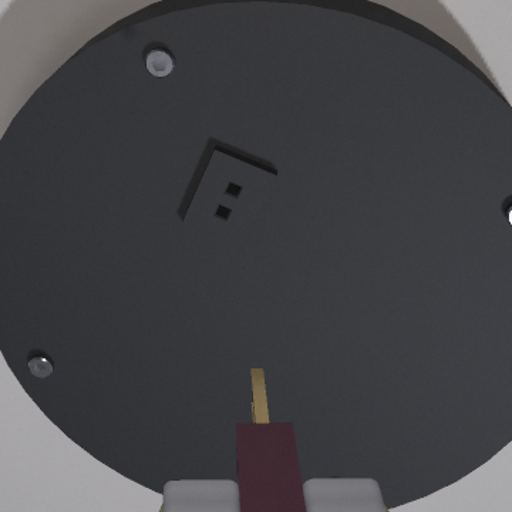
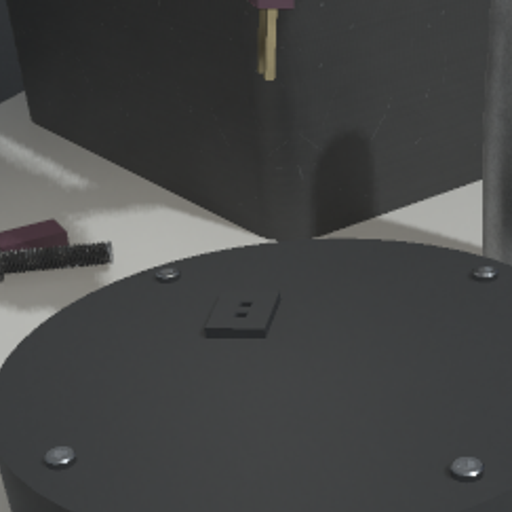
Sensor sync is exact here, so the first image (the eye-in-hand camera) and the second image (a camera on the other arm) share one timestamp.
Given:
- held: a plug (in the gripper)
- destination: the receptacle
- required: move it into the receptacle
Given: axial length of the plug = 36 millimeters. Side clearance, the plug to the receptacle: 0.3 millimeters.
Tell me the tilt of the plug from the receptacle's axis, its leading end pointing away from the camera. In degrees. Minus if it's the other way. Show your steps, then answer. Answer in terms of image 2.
If it were straight, the plug would be seen about 76° from end-on
It's seen about 78° from end-on
Its back end leans 78 - 76 = 2° further from the camera, so its leading end points nearer to the camera
Answer: -2
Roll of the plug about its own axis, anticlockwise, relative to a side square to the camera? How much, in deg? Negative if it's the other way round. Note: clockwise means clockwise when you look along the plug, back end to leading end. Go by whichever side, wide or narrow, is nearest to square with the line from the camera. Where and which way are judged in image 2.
+13
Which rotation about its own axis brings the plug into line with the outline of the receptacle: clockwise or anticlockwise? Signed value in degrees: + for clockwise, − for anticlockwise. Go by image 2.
+23
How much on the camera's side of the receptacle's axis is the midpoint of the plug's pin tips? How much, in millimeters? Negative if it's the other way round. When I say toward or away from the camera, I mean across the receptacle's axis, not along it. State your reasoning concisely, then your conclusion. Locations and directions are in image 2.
Image 2: leading end at [265, 75], receptacle at [243, 308]
Image 1: leading end at [257, 390], receptacle at [227, 201]
Let g be the gap along the axis, d the offset away from image 2's camera, and s the offset to the right in image 2
s ≈ 8.3 mm
In image 2 it looks 38.5 mm out along the axis: 0.91 g + 0.42 d - 0.01 s = 38.5
In image 1 it looks 22.0 mm out along the axis: 0.48 g - 0.88 d - 0.02 s = 22.0
Solving: g = 43.2 mm, d = -1.6 mm
Answer: +1.6
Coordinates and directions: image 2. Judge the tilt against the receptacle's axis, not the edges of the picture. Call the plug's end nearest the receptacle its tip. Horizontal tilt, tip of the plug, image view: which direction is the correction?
Right
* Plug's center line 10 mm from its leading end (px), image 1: [263, 453]
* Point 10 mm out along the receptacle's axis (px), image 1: [221, 229]
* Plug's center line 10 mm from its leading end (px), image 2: [267, 11]
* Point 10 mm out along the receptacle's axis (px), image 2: [237, 260]
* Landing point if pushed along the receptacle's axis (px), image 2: [285, 308]
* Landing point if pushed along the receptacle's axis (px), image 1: [271, 218]
